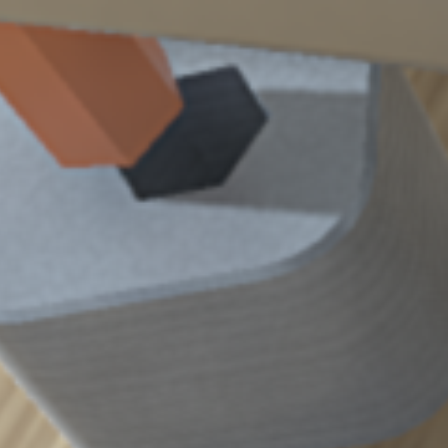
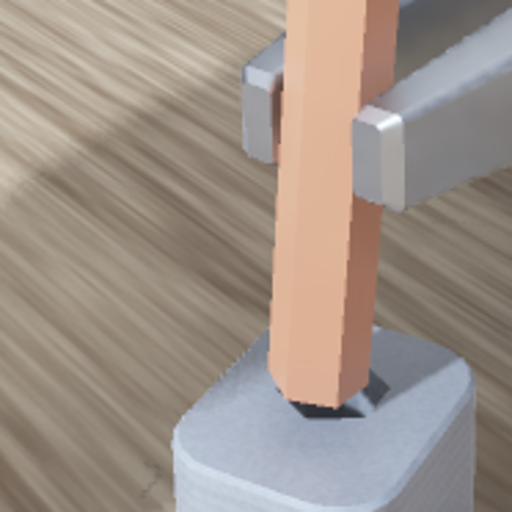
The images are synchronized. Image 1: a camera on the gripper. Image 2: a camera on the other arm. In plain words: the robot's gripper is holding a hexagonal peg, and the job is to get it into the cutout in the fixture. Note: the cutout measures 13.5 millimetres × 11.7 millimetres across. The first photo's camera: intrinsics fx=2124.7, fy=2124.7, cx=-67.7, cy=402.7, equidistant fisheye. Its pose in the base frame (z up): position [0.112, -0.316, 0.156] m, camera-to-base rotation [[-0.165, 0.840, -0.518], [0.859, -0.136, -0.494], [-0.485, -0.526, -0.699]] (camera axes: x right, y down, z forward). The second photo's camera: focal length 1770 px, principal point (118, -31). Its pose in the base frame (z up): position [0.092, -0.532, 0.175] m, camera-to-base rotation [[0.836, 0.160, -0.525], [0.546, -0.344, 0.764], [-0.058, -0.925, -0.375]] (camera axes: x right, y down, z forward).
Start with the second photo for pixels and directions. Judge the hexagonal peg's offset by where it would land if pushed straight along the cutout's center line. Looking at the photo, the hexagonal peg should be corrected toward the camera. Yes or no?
No
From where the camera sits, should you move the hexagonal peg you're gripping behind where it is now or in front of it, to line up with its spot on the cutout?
Behind
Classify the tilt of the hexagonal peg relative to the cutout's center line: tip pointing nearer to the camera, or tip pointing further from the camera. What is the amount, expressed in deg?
2 degrees further
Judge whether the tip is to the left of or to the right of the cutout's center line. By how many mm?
1.8 mm left
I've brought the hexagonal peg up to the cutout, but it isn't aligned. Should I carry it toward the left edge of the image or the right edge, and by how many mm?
The right edge, 1.8 mm
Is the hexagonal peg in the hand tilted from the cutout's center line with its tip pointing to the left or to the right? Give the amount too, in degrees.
4 degrees left
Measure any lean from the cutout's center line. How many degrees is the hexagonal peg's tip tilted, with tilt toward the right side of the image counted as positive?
-4°
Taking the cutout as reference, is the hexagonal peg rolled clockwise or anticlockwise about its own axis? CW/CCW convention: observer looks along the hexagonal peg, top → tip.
Clockwise
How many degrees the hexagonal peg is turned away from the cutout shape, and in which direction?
11° clockwise
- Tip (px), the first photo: (114, 109)
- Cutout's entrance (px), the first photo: (187, 132)
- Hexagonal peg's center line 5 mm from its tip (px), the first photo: (83, 70)
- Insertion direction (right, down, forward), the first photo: [0.48, 0.53, 0.70]
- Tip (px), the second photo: (317, 376)
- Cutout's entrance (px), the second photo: (333, 388)
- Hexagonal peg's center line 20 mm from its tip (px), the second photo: (327, 229)
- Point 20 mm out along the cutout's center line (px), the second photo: (331, 241)
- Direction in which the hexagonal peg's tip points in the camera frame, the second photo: [-0.01, 0.91, 0.41]
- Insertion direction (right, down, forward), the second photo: [0.06, 0.93, 0.37]
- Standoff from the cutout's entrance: 4.2 mm
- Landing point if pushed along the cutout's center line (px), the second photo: (318, 406)
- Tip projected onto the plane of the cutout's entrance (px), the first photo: (137, 143)
